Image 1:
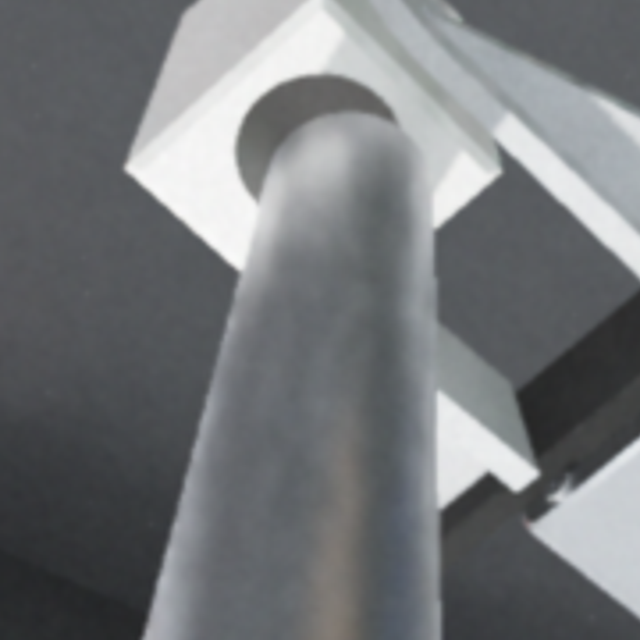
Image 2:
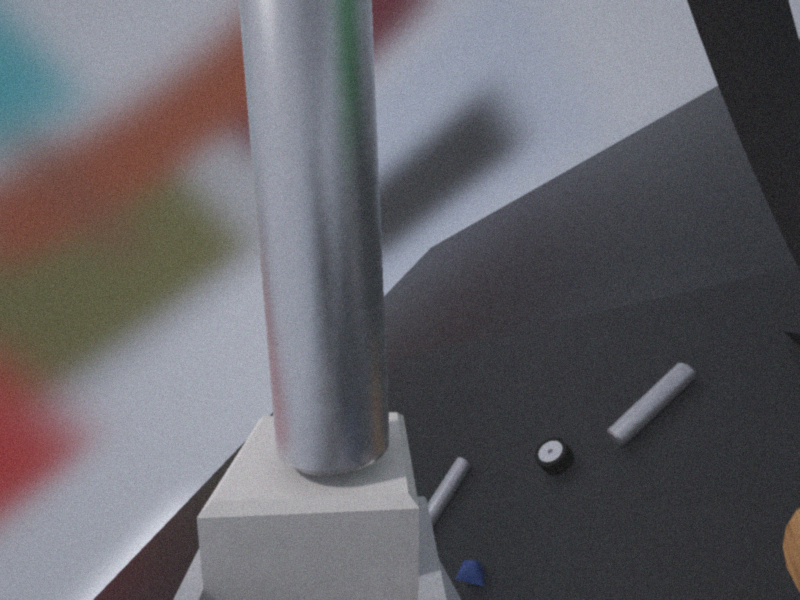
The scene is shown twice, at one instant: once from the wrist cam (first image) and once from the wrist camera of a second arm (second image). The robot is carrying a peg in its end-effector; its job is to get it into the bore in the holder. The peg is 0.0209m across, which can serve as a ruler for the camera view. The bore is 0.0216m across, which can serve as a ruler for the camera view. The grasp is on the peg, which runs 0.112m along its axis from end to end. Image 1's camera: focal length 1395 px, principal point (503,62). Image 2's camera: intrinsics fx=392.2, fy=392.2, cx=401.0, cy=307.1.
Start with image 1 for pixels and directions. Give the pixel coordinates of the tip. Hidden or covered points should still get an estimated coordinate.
(350,183)

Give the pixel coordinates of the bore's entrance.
(319,153)

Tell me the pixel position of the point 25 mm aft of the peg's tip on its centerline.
(339,275)

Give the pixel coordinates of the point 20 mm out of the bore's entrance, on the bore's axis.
(316,220)

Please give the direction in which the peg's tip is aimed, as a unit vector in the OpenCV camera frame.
[-0.05, -0.32, 0.95]

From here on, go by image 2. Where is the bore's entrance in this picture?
(335,442)

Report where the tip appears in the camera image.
(334,450)

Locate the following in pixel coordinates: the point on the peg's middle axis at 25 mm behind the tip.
(326,319)

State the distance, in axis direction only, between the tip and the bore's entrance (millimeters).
1.4

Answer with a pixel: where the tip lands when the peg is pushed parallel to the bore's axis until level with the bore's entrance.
(335,457)

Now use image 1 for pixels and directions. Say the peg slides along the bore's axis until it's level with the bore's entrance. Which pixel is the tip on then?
(350,179)

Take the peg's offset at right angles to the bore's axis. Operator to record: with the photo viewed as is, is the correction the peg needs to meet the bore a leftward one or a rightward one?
Leftward

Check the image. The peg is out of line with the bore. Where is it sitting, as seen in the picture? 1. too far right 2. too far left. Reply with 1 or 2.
1

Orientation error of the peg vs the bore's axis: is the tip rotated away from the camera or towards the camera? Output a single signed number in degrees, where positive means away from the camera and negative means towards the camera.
0

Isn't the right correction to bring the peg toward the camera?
Yes

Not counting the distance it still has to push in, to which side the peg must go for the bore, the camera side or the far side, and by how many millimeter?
To the camera side, 3.5 mm.
